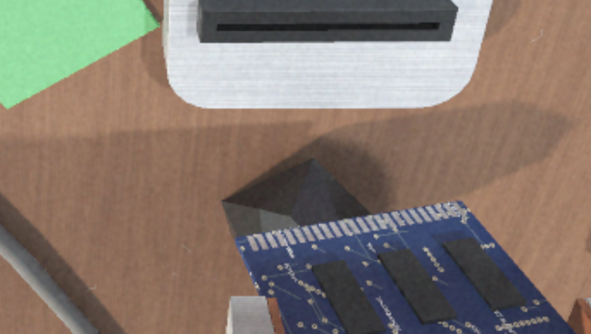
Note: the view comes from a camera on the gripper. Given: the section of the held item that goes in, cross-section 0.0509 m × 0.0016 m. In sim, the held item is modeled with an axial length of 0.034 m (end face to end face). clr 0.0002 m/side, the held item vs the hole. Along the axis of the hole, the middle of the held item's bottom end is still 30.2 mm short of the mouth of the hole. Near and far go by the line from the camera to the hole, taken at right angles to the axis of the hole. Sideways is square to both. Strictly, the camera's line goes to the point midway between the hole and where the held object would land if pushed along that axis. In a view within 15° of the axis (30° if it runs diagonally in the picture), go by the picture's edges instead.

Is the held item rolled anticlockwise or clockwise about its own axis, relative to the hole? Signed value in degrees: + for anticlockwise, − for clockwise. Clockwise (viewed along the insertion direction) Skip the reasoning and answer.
0
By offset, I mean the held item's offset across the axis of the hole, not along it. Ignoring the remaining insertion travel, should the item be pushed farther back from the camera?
No.
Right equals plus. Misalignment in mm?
-13.3 mm
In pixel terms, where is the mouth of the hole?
(327, 27)
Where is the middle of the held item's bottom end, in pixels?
(350, 220)
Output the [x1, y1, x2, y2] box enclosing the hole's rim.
[217, 22, 439, 31]
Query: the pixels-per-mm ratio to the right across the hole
4.5
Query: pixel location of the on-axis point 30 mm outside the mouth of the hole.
(374, 112)
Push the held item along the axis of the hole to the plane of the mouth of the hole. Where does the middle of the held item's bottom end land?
(309, 123)
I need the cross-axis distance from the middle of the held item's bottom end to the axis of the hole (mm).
28.3
